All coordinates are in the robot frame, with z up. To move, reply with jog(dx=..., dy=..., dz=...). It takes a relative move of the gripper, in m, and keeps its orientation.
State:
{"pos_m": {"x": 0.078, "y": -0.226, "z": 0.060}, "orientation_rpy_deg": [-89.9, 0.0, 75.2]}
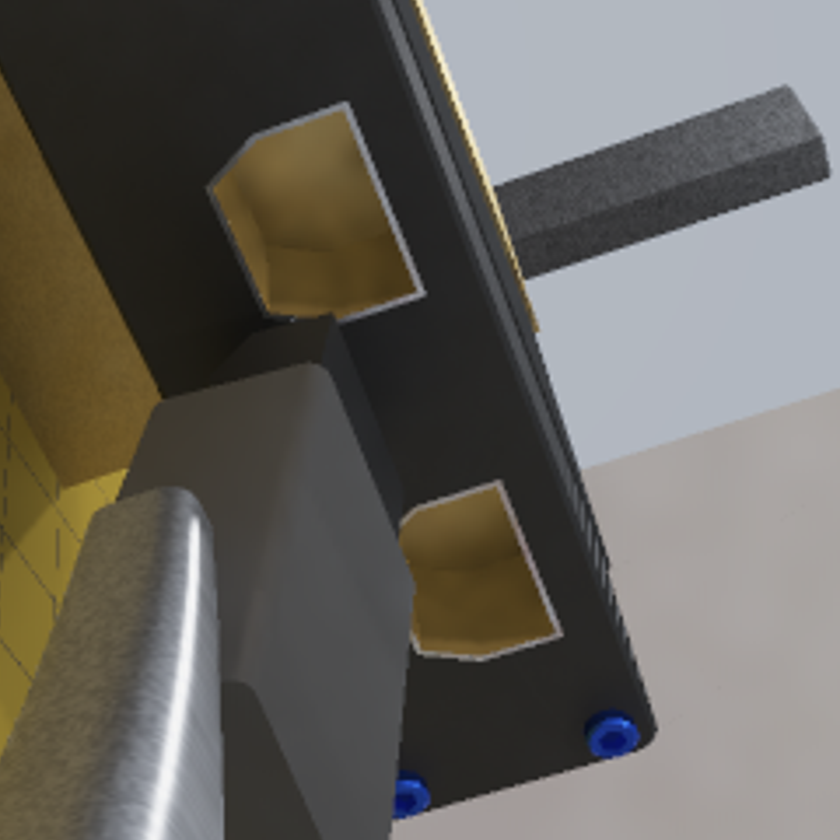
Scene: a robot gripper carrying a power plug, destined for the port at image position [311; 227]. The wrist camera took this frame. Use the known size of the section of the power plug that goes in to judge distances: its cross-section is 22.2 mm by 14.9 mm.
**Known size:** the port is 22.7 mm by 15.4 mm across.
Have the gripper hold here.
jog(dx=0.000, dy=0.000, dz=0.000)
